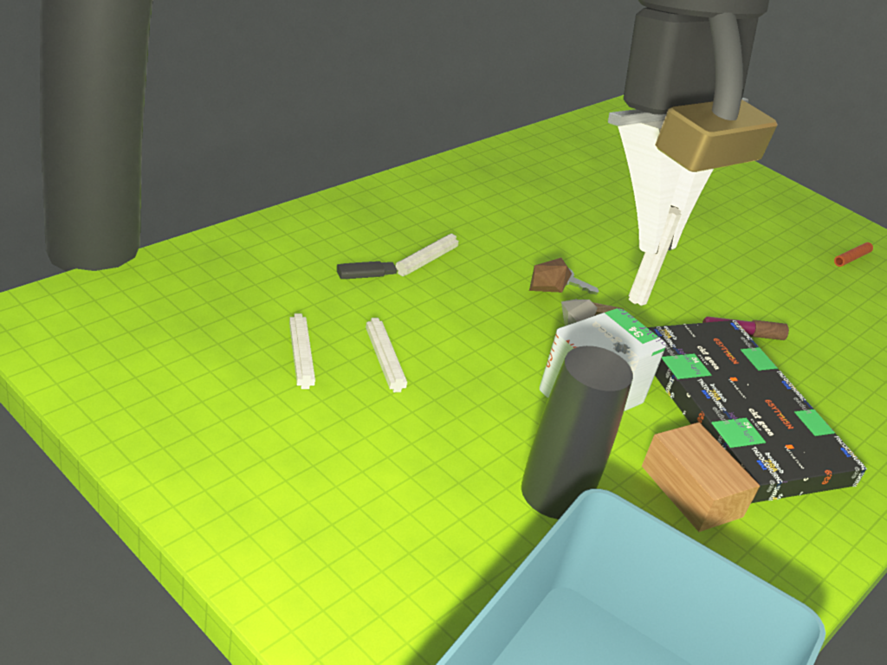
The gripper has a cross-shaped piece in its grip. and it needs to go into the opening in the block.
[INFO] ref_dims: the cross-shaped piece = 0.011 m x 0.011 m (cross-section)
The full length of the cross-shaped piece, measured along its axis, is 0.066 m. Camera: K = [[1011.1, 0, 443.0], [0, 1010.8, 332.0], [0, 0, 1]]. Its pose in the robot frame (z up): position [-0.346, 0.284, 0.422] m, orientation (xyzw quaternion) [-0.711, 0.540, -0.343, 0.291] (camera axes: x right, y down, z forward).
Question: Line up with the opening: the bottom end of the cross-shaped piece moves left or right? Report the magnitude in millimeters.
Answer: Right, 1 mm
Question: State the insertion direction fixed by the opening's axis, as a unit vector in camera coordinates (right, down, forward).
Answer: [-0.17, 0.79, 0.59]
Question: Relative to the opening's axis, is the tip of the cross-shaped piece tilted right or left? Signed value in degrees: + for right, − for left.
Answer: -1.4
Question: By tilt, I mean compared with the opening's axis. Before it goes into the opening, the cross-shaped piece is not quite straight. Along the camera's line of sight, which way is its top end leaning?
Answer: Away from the camera
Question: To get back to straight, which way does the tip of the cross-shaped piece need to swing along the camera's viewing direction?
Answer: Away from the camera
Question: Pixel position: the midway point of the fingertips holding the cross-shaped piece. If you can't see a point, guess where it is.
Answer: (657, 249)
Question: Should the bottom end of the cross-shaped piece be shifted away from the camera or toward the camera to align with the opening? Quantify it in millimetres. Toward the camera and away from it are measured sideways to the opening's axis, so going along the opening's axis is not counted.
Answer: 0 mm
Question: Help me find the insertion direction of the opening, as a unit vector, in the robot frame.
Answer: [0.00, 0.00, -1.00]
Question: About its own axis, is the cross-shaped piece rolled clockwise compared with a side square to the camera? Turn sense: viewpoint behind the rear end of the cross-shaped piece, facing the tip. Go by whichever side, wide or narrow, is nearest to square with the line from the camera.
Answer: Yes
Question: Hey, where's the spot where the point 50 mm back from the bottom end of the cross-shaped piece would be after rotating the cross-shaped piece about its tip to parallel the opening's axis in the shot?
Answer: (661, 233)
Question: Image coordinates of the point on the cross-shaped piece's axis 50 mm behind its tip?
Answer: (663, 232)
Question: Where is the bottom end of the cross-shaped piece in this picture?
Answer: (637, 299)
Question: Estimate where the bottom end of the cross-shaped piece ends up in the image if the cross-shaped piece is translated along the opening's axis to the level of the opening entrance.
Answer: (620, 347)
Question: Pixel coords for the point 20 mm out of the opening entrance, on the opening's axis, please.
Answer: (630, 323)
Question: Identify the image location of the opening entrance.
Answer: (621, 347)
